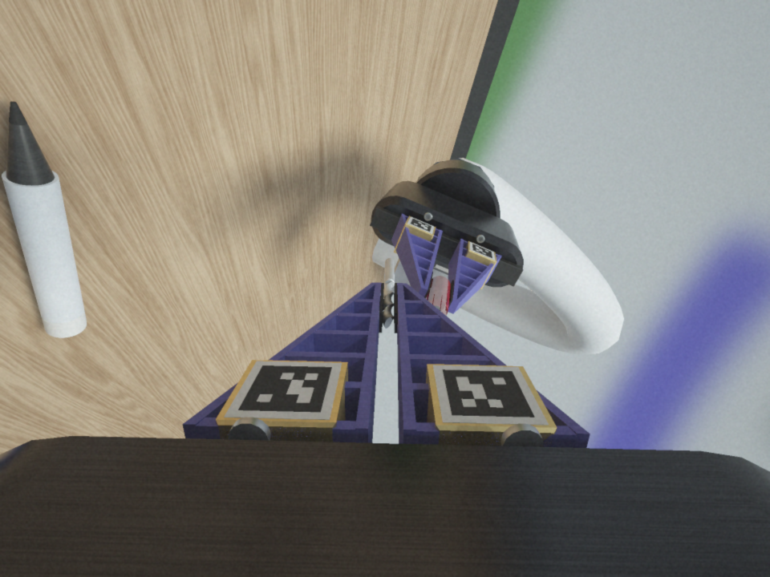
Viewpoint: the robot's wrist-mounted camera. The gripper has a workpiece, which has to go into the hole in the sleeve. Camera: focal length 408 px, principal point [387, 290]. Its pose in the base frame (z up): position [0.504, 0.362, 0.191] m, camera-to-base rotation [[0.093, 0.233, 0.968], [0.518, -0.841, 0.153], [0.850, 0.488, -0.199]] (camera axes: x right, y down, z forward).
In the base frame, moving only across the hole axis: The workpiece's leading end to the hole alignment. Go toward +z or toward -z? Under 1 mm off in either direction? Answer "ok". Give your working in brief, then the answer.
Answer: Move to the right ≈ 23.6 mm, along [0.10, 0.24, 0.96]
Move away from the viewer ≈ 15.6 mm, along [0.60, -0.78, 0.14]
z: 23.6 × 0.96 + 15.6 × 0.14 = 24.8 mm
Answer: +z

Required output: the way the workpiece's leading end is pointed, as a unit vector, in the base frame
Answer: [0.82, 0.46, -0.35]

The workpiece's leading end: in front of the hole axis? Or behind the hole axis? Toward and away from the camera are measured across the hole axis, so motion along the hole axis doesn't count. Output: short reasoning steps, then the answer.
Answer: Leading end at [389, 262], hole at [435, 309]
Gap along the axis ≈ 2.6 mm
Pushed straight in, it lands at [390, 259]
Its miss has a component of 34.8 px toward the viewer
Scale that way ≈ 2.23 px/mm
Offset = 34.8 / 2.23 = 15.6 mm
Answer: in front

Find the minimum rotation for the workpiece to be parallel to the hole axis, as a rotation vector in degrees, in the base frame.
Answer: [6, -6, 6]

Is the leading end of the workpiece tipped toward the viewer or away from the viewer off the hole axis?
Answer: away

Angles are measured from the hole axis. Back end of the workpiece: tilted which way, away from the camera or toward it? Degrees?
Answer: Toward the camera, 5°

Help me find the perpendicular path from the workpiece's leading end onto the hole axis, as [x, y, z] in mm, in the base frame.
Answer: [11.8, -6.5, 24.9]
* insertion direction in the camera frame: [0.18, -0.40, 0.90]
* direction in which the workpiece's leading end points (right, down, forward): [0.01, -0.37, 0.93]
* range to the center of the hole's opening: 17.1 cm
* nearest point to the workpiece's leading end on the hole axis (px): [435, 312]
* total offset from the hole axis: 28.3 mm
